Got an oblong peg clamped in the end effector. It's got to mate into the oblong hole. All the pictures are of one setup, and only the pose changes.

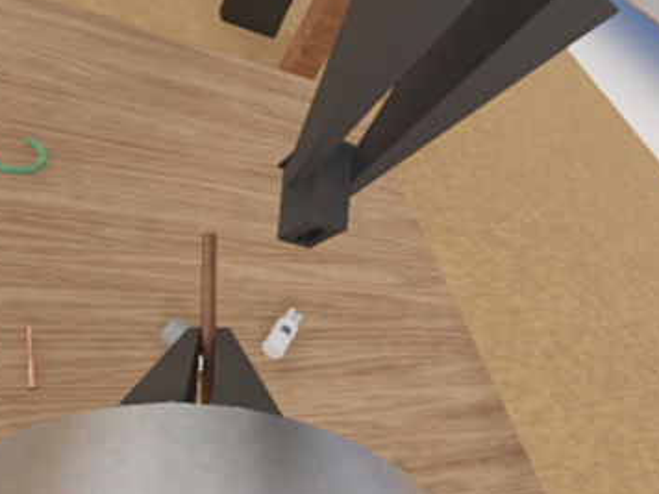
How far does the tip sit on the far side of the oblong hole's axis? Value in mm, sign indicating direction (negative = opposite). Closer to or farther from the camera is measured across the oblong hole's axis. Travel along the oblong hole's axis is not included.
-11

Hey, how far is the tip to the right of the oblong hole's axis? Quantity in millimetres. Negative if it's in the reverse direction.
-28

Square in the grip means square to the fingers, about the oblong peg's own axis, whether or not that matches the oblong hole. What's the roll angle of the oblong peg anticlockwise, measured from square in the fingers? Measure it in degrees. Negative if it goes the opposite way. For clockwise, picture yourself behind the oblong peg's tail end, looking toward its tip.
-2

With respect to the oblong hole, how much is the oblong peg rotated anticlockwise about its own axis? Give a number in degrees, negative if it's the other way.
21
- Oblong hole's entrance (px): [310, 236]
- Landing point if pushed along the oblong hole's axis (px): [212, 211]

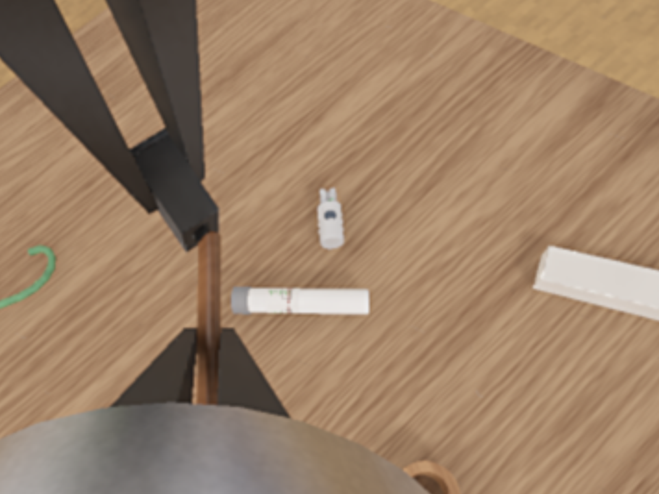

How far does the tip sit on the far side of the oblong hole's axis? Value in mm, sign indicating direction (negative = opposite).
-5

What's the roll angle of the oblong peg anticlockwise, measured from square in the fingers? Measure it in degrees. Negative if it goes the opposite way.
-19

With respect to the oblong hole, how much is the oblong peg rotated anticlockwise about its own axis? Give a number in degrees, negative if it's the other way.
-19
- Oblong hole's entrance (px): [202, 232]
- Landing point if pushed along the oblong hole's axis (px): [201, 226]

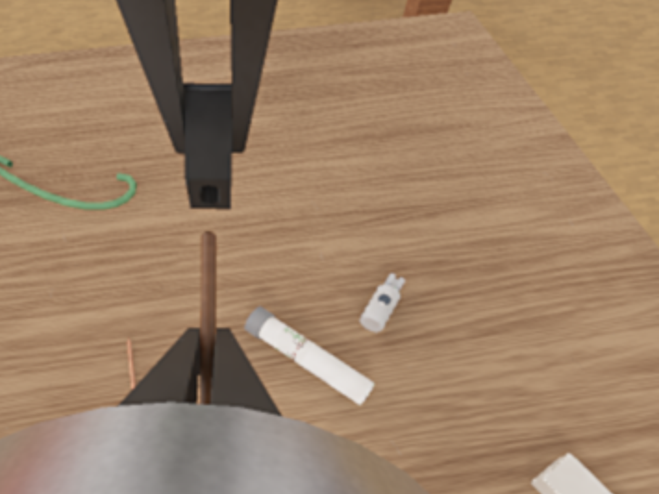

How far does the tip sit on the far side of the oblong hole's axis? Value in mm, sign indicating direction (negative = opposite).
0

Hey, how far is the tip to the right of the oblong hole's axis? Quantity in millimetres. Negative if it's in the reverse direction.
0

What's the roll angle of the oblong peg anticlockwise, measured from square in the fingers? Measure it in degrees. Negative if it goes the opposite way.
0

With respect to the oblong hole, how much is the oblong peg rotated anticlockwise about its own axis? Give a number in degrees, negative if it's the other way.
0
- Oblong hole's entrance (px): [209, 195]
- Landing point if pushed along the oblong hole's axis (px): [209, 195]

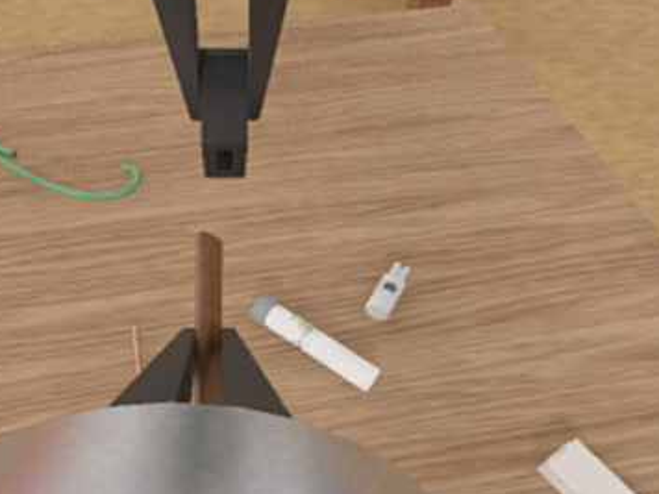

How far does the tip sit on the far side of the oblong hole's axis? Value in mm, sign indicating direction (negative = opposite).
-1

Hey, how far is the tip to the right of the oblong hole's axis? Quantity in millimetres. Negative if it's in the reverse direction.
-4

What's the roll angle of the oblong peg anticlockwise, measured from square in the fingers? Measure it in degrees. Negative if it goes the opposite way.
23

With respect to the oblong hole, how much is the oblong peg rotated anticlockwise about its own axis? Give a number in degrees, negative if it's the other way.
23
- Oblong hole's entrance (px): [224, 162]
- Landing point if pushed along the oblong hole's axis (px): [210, 160]

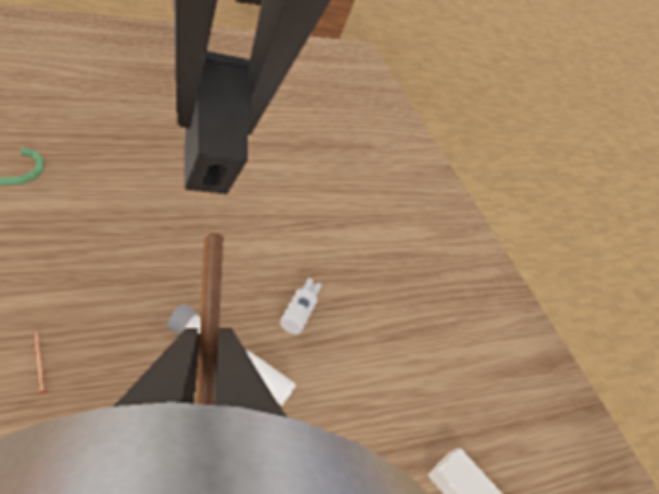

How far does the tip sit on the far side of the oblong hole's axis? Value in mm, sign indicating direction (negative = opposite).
5

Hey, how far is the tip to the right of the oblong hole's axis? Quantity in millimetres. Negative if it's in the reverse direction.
0

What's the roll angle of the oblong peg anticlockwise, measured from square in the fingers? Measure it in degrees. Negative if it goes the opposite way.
-11

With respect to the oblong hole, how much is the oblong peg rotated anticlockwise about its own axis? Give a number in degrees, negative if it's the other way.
3
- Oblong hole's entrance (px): [214, 177]
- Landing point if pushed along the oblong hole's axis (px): [213, 186]

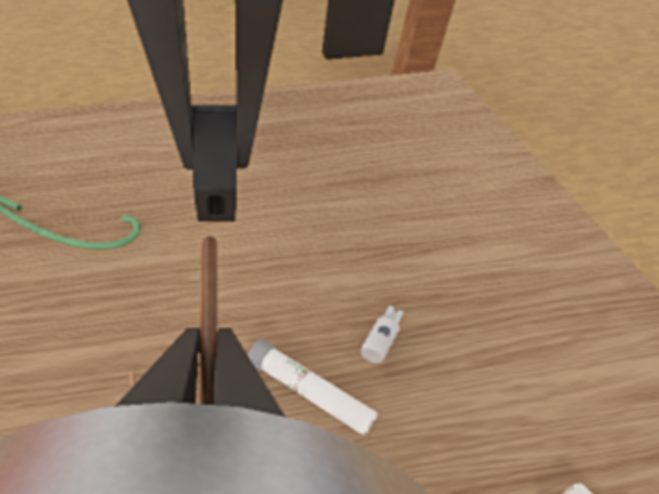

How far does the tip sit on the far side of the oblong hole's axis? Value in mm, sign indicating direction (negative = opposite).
0

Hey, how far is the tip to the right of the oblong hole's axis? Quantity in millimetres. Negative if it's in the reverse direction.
-2

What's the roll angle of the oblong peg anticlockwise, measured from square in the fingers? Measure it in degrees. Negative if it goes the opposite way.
-7

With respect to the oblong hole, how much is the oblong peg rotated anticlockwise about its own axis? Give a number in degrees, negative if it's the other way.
-7
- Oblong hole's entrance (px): [215, 206]
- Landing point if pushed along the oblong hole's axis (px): [208, 206]
